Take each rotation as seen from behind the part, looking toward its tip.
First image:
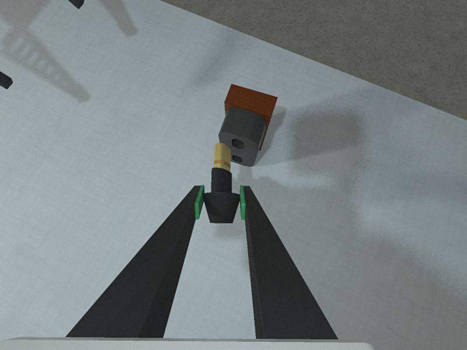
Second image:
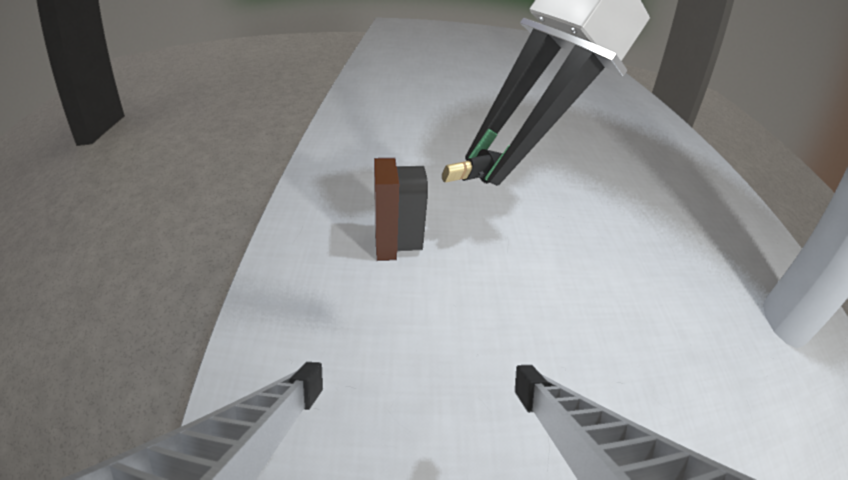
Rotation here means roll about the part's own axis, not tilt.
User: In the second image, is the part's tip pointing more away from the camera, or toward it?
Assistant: Toward

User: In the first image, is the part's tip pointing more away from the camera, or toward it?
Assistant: Away

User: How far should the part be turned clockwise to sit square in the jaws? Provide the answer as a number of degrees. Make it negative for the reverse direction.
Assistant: 22

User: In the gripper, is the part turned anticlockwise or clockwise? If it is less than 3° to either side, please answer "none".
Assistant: Anticlockwise
